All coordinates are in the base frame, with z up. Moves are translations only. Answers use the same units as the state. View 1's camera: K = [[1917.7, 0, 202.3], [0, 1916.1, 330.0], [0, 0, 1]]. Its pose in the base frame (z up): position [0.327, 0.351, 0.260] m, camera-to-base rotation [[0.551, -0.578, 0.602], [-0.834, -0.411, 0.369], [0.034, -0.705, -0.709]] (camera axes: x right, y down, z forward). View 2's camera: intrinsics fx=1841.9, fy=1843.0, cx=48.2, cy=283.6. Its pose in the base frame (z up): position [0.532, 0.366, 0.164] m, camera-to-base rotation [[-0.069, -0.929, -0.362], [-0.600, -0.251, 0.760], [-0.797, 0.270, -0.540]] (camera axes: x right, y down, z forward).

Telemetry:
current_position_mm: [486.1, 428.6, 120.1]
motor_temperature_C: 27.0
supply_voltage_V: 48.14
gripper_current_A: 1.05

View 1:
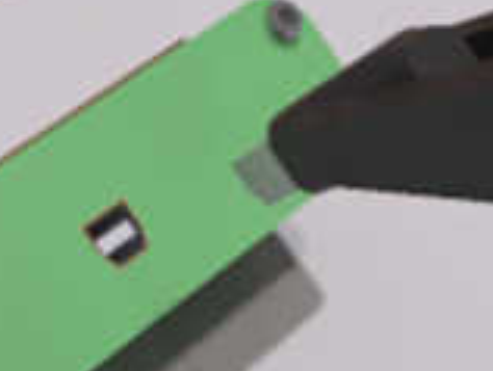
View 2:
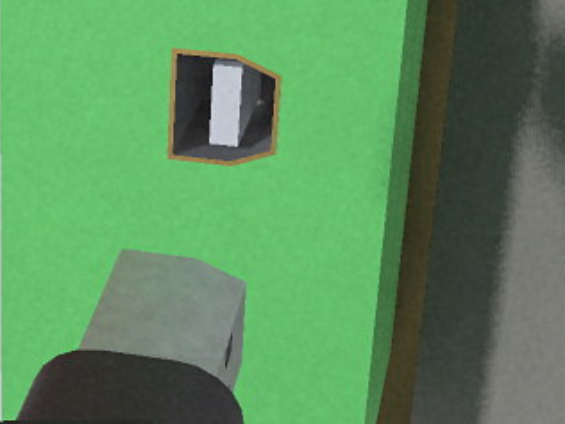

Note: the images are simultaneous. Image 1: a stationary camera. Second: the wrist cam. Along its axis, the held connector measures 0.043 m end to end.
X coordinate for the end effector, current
486.1 mm
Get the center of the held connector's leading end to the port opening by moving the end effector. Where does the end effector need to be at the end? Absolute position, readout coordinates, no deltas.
[488.0, 453.2, 94.7]
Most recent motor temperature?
27.0 C
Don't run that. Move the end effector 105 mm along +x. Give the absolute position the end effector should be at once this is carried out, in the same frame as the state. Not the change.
[591.1, 428.6, 120.1]
